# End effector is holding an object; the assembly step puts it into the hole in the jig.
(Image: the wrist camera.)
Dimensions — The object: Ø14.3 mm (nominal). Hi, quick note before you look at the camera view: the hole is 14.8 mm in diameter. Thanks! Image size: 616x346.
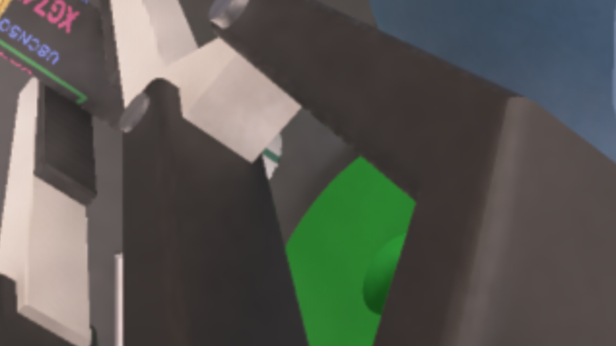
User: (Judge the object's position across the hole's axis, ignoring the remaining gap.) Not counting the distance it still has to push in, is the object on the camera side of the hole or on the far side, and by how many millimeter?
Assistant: On the far side, 3.8 mm.
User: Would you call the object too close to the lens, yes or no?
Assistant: No
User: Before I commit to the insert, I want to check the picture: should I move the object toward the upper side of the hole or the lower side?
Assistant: Move it toward the lower side in the picture.
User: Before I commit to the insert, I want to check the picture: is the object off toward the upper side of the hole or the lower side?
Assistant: It's off toward the upper side in the picture.
